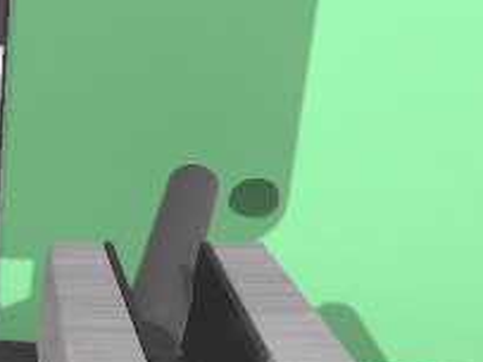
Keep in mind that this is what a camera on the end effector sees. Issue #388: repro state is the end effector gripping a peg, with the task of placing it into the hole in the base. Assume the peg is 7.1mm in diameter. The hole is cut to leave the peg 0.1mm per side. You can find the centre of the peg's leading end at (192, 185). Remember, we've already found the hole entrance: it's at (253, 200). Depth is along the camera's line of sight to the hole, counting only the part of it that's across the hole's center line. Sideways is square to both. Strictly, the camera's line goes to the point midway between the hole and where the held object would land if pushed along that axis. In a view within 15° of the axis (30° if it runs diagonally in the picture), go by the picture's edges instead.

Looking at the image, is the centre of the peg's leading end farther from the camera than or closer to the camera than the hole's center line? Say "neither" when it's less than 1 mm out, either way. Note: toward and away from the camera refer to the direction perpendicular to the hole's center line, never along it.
Closer
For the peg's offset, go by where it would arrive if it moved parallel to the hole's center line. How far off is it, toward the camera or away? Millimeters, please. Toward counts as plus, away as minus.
+9.5 mm
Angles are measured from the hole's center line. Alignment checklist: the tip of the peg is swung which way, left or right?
right
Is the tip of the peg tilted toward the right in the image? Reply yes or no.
yes
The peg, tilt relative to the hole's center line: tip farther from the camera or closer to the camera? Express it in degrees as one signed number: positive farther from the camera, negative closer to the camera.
4.7
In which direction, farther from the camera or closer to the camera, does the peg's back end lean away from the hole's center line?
Closer
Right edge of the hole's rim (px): (279, 193)
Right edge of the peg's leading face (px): (218, 181)
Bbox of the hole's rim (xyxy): [228, 178, 279, 221]
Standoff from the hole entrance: 8.5 mm
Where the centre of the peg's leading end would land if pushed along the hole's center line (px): (187, 158)
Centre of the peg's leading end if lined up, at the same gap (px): (262, 228)
